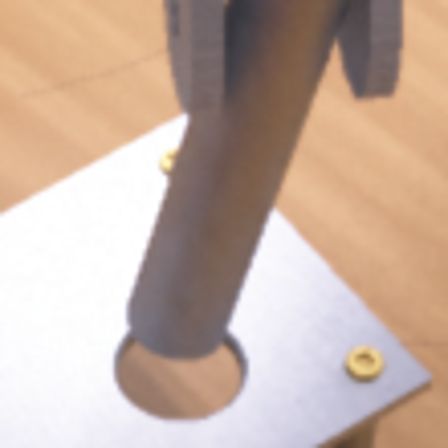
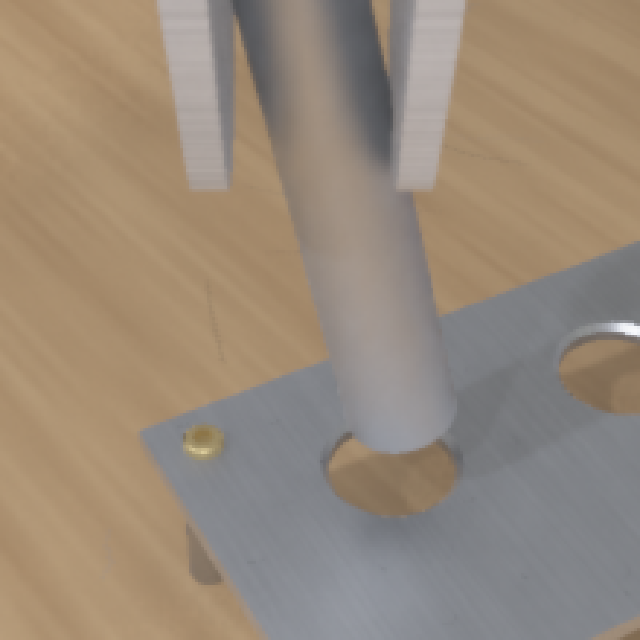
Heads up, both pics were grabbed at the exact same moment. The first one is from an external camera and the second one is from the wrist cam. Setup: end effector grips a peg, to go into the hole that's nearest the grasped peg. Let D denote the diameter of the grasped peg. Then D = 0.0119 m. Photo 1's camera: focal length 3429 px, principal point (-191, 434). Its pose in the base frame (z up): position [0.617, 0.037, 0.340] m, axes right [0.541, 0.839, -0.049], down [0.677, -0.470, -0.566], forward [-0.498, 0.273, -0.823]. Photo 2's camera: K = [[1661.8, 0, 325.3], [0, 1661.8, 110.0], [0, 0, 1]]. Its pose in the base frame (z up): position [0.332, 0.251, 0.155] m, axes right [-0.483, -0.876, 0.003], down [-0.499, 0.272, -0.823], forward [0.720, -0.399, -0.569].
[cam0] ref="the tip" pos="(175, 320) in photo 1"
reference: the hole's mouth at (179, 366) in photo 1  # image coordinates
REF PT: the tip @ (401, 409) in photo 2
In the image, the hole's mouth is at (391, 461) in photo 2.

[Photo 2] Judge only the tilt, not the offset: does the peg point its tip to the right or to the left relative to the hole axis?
right
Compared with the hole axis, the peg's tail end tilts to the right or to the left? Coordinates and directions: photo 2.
left
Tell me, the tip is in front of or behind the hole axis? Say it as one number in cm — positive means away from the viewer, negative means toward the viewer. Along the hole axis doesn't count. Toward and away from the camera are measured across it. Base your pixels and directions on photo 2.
-0.04
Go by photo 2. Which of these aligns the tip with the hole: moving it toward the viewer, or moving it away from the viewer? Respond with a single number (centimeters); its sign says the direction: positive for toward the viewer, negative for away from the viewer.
-0.04
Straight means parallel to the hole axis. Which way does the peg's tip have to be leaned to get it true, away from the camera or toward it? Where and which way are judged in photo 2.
Toward
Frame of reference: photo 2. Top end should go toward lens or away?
away
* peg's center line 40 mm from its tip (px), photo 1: (262, 72)
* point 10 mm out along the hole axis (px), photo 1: (183, 314)
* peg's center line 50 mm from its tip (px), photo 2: (308, 28)
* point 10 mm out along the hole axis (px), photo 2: (394, 395)
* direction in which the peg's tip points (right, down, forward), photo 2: [0.19, 0.78, 0.60]
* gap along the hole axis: 0.84 cm
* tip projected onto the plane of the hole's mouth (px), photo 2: (399, 464)
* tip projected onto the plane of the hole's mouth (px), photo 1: (172, 363)
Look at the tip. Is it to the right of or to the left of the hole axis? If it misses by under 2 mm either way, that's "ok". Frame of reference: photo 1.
ok
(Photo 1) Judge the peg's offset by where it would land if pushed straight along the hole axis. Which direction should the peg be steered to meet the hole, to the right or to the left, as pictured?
It should be steered to the right.
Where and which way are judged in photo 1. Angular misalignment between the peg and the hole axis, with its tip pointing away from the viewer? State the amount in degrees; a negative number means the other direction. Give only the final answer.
-5
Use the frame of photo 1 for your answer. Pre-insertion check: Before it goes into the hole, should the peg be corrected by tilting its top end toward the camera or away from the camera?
Its top end should be tilted 5° toward the camera.
